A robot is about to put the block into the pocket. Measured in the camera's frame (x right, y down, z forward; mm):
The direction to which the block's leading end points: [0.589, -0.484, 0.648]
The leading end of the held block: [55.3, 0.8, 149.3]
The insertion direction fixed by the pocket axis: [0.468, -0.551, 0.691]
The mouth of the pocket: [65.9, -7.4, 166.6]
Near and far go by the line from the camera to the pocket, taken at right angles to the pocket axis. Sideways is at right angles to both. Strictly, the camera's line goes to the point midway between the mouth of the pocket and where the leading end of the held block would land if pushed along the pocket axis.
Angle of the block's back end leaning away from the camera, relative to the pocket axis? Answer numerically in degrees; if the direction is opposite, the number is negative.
-1

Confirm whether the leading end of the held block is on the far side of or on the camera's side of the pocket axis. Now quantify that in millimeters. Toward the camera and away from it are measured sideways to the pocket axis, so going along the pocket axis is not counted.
Camera's side, 4 mm

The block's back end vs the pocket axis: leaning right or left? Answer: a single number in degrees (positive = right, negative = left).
-8
